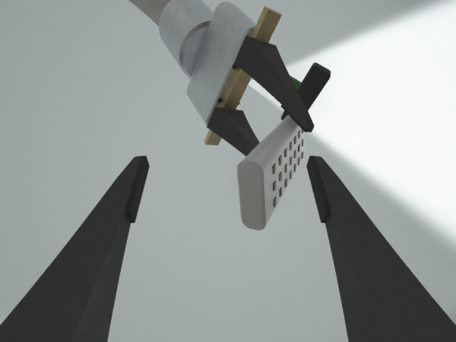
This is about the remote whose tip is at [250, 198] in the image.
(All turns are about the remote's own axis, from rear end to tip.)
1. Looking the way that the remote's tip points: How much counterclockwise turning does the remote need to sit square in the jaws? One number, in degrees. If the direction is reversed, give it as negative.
+32
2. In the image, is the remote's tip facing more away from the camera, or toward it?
toward
